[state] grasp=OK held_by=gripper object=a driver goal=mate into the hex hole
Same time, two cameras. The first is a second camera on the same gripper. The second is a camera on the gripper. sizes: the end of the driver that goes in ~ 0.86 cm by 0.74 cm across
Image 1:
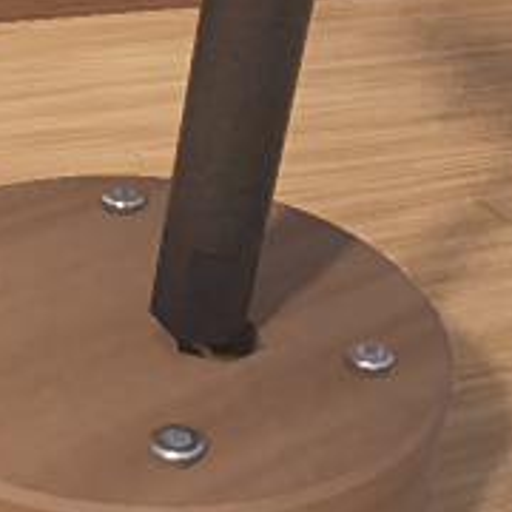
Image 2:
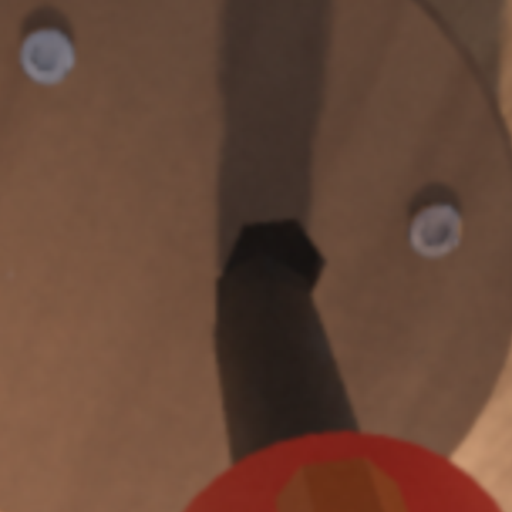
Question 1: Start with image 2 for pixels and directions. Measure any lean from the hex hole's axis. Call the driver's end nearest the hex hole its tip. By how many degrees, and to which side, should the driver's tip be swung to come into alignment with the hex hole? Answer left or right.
5 degrees, right
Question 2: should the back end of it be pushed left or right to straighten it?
left
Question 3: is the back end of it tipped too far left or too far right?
right
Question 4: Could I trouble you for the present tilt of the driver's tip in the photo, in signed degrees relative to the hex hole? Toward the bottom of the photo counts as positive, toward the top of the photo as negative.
-3°
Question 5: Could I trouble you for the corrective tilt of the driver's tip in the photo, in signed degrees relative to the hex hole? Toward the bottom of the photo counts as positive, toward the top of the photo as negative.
+3°
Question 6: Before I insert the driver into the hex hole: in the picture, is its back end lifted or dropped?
Dropped
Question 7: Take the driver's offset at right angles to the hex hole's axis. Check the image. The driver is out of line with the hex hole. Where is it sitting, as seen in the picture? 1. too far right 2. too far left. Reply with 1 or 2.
2
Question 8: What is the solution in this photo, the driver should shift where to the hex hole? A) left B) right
B
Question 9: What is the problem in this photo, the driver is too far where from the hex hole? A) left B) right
A
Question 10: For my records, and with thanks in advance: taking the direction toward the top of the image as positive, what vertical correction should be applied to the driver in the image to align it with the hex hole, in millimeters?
+2 mm
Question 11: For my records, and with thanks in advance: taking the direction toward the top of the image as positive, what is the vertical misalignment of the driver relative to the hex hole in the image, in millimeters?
-2 mm
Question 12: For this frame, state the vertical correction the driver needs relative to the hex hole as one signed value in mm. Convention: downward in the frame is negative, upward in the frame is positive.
+2 mm
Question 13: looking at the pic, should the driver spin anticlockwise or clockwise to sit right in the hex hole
clockwise
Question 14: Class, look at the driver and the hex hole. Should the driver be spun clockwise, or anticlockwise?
clockwise
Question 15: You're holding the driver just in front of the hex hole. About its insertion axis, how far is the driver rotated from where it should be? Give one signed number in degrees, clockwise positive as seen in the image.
-22°
